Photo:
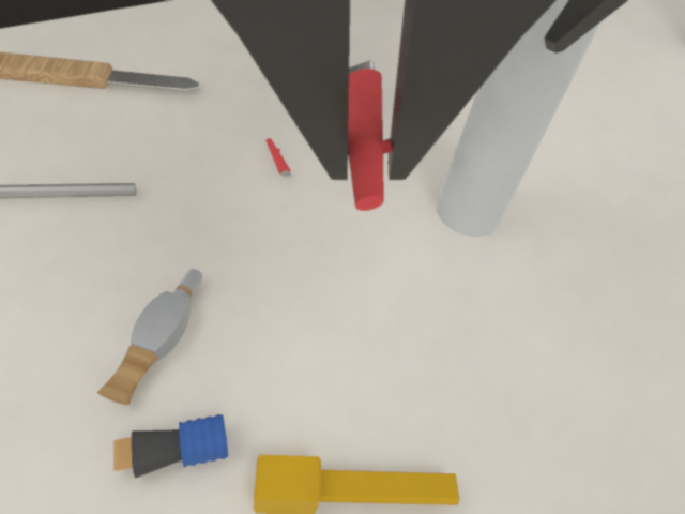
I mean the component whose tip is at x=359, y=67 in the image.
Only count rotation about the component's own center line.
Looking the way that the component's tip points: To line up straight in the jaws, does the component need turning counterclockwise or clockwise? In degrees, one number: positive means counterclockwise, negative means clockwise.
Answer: -21.3
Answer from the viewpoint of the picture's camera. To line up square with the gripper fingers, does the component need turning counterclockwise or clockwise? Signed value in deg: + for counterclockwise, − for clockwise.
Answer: -21.3
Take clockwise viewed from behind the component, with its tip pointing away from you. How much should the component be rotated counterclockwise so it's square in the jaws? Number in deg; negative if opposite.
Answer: -21.3
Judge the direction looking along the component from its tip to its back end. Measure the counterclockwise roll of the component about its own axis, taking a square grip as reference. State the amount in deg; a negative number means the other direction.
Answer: -21.3
